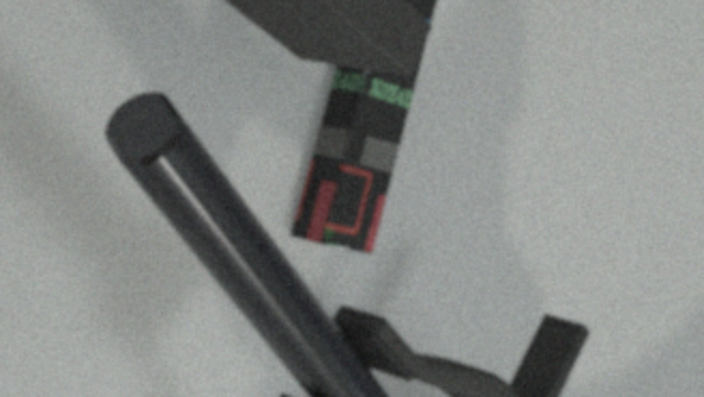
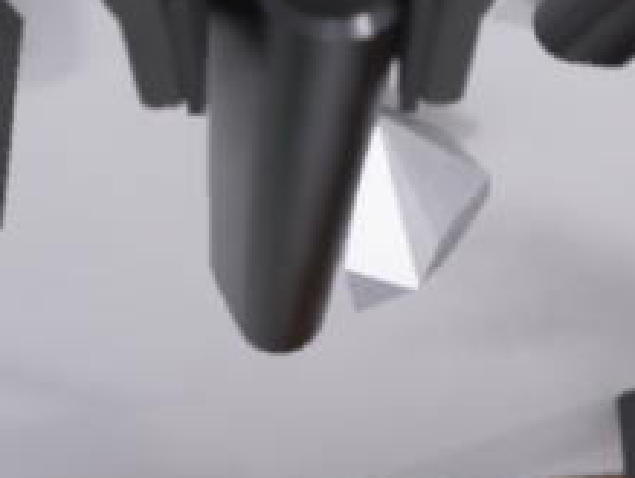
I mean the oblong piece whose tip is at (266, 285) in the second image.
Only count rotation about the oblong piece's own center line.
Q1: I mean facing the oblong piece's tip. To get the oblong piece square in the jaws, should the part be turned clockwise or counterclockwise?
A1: counterclockwise
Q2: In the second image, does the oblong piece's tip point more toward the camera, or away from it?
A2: away
